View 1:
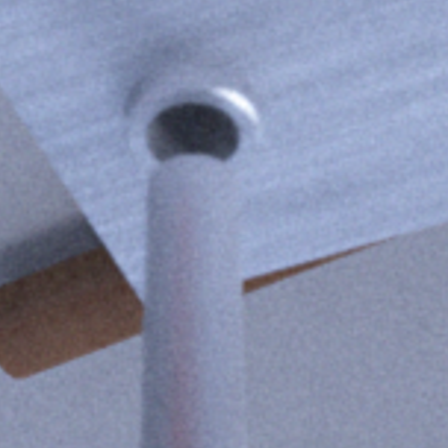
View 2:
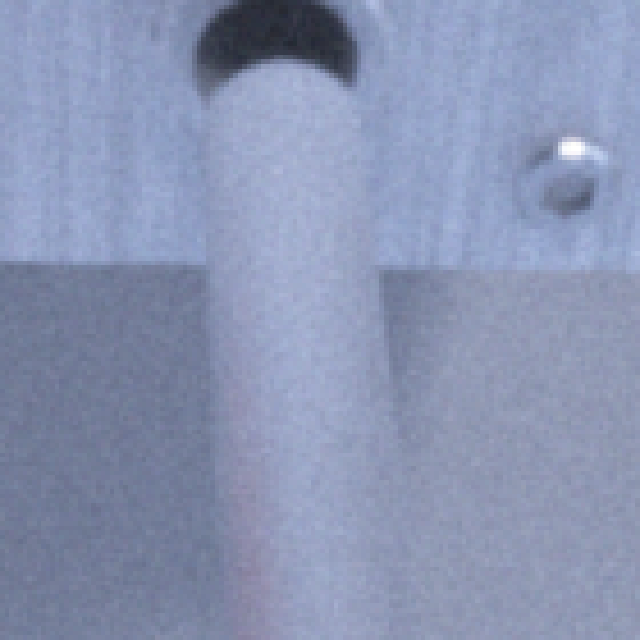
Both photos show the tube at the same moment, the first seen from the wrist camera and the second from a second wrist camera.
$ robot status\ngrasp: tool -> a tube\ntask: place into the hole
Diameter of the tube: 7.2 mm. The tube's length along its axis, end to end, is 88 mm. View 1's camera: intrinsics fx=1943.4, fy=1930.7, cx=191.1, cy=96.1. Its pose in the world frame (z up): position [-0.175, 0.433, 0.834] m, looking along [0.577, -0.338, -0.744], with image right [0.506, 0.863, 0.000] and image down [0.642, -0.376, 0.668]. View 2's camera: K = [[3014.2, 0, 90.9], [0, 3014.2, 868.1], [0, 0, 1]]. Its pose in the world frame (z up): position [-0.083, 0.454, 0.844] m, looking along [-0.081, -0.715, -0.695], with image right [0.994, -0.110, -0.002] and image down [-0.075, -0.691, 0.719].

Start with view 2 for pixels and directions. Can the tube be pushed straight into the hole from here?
Yes. It's lined up and straight, so guide it straight in.

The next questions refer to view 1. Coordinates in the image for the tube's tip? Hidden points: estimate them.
[192, 187]

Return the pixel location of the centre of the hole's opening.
[192, 137]

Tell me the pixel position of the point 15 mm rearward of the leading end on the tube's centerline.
[192, 332]

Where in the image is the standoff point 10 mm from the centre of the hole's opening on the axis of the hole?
[192, 226]

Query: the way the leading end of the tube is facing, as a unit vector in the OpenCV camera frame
[0.00, -0.67, 0.74]

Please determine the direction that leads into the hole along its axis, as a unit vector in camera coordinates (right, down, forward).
[0.00, -0.67, 0.74]

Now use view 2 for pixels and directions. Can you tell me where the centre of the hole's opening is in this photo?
[275, 64]

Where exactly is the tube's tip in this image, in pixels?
[280, 133]

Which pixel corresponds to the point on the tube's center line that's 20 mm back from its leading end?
[302, 406]

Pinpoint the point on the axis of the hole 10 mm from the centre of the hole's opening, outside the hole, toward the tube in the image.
[284, 186]

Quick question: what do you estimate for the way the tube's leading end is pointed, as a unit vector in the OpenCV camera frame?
[0.00, -0.72, 0.69]

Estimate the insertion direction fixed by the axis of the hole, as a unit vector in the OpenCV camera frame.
[0.00, -0.72, 0.69]

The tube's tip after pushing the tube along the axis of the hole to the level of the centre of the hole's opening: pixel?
[275, 64]

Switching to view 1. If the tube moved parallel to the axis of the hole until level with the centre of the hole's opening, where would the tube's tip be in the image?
[192, 137]
